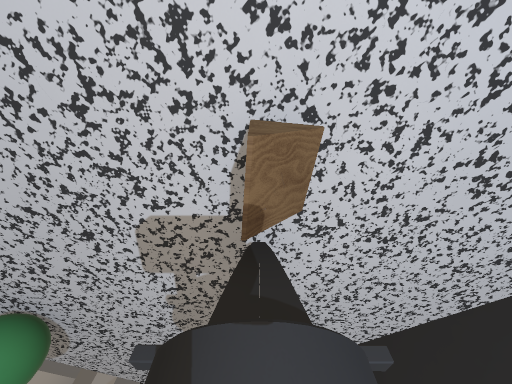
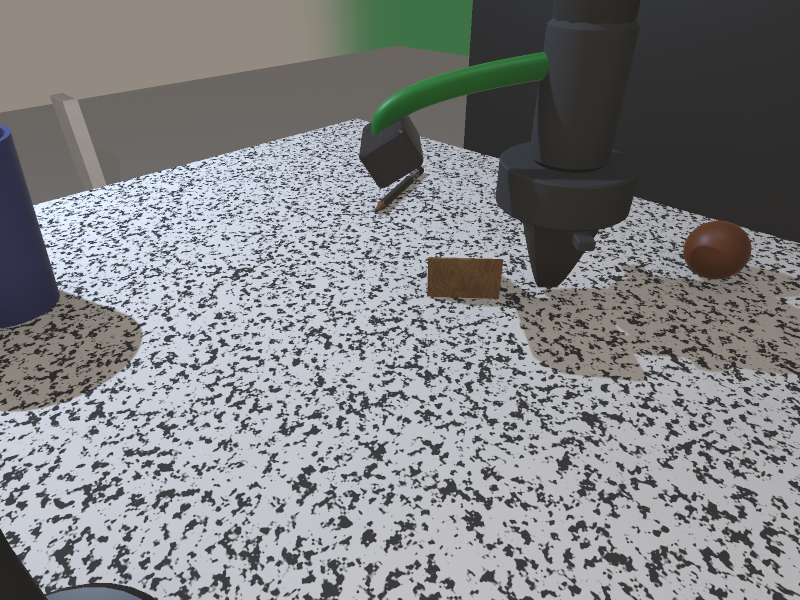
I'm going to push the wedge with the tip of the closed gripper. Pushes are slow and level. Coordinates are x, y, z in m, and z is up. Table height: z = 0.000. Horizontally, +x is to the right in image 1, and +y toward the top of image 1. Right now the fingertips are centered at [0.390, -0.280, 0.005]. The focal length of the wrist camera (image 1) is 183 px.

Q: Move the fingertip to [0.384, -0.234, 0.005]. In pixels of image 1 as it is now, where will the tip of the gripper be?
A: [250, 192]

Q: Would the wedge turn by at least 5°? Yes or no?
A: Yes
